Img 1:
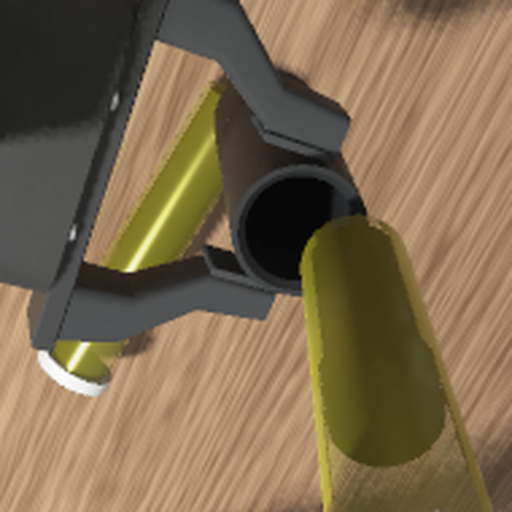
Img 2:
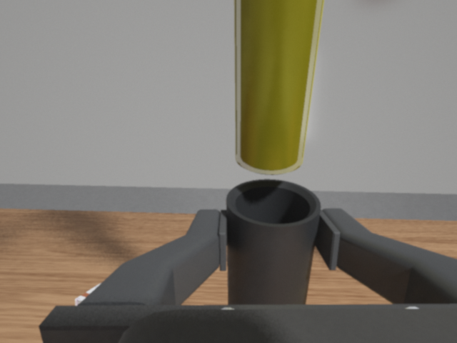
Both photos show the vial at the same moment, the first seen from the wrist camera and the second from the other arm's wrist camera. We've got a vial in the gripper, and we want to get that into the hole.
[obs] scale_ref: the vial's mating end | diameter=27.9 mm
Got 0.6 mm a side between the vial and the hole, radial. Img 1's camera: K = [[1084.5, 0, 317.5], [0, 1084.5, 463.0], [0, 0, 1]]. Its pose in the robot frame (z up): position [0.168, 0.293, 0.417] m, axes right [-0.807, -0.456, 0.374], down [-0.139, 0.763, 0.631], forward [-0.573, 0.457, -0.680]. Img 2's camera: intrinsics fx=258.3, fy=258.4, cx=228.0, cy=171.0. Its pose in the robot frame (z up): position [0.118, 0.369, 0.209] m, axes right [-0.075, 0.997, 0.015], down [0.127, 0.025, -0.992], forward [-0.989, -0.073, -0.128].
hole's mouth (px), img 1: (300, 232)
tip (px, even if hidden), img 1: (354, 266)
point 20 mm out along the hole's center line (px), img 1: (310, 264)
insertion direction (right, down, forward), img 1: [-0.13, -0.56, 0.82]
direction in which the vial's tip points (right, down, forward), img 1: [-0.05, -0.53, 0.85]
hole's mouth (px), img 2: (272, 199)
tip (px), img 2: (268, 160)
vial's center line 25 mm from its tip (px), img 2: (272, 100)
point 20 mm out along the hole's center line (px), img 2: (275, 150)
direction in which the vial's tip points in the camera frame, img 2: [0.02, 0.87, 0.49]
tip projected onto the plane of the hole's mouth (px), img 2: (267, 183)
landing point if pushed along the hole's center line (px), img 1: (348, 249)
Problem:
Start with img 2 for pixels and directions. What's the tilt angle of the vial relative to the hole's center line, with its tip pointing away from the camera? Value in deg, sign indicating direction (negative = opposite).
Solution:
5
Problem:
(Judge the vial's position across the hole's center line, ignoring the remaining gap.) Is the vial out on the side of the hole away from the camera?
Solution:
Yes
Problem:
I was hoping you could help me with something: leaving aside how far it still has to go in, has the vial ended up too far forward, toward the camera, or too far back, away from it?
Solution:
back
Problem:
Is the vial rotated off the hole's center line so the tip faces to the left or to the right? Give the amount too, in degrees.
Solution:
0°
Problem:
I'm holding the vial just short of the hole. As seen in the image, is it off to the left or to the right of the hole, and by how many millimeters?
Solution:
To the left, 2.5 mm
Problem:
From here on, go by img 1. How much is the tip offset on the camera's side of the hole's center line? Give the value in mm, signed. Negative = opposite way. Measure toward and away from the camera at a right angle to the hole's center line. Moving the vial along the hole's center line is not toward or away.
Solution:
-8.8
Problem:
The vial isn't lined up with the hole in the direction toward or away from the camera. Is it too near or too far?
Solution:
Too far
